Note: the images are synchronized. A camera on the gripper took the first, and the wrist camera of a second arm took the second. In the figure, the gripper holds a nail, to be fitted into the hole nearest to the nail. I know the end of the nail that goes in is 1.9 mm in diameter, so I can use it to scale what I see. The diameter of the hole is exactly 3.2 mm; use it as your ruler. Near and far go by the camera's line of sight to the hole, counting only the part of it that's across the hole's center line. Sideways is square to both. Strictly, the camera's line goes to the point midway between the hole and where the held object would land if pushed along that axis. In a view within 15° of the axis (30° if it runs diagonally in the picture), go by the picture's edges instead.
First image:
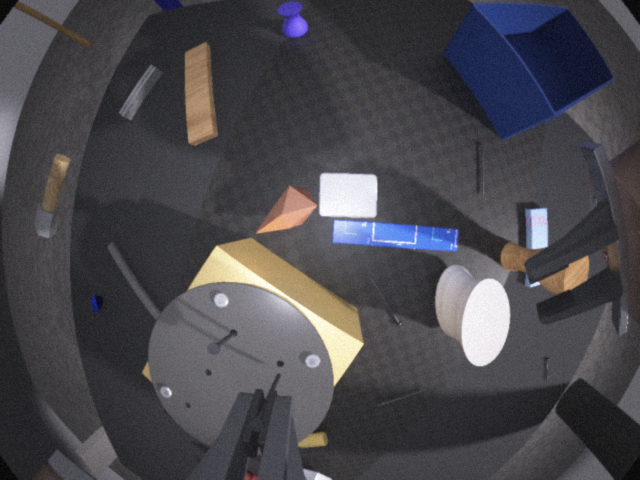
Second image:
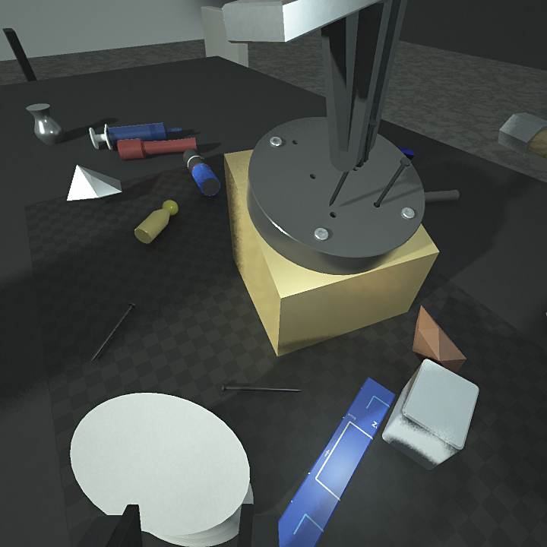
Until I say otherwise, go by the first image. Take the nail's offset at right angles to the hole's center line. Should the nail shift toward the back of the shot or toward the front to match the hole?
Toward the front

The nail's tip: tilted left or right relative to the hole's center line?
Right

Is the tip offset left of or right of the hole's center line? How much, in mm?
0 mm

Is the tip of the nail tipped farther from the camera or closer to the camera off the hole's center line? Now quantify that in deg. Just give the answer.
1.2° closer

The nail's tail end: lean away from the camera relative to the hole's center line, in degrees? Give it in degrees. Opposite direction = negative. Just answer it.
1.2
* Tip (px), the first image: (279, 373)
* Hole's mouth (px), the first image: (280, 363)
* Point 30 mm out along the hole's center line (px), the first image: (275, 393)
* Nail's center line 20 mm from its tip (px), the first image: (270, 393)
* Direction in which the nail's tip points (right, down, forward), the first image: [-0.01, 0.18, 0.98]
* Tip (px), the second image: (329, 206)
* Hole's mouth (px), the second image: (333, 214)
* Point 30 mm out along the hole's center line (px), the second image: (358, 165)
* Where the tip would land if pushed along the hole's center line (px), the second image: (327, 210)
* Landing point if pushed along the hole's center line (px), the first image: (280, 370)

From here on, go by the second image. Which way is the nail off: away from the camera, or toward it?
away
